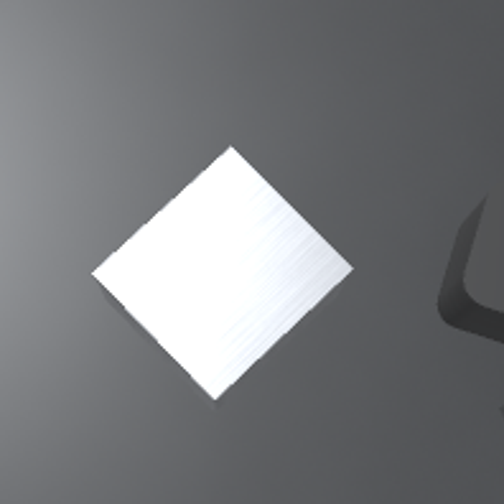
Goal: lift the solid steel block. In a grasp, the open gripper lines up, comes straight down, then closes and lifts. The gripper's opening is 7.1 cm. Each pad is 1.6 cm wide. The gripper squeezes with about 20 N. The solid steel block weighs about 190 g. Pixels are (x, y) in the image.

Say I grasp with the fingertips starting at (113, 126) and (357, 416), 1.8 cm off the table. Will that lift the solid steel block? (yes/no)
yes
